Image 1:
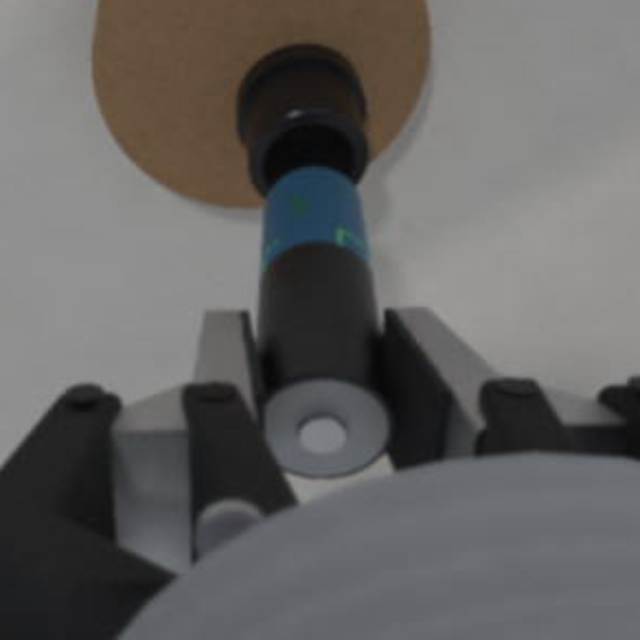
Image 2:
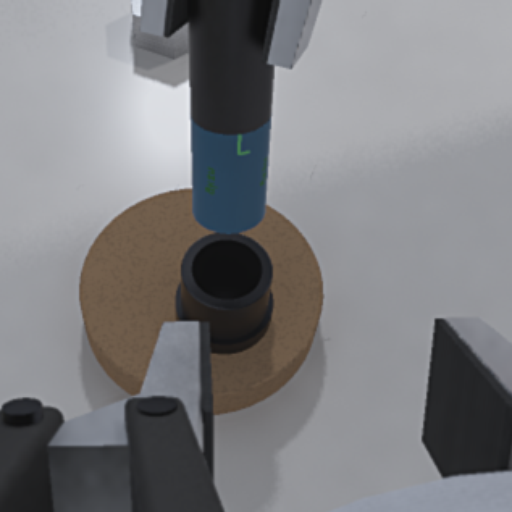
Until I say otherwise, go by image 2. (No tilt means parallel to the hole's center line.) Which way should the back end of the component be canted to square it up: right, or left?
It should be canted right.

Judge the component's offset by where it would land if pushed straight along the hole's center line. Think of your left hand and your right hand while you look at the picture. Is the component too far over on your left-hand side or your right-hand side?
It's too far over on the left-hand side.

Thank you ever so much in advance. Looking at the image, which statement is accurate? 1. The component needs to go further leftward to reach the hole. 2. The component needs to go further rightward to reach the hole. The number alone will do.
2

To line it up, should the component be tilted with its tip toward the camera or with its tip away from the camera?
Tilt it 13° with its tip away from the camera.

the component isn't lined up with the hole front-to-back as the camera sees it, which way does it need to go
forward, toward the camera

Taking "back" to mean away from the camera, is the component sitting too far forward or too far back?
too far back

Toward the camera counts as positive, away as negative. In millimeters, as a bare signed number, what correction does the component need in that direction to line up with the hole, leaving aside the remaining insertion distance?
4.7
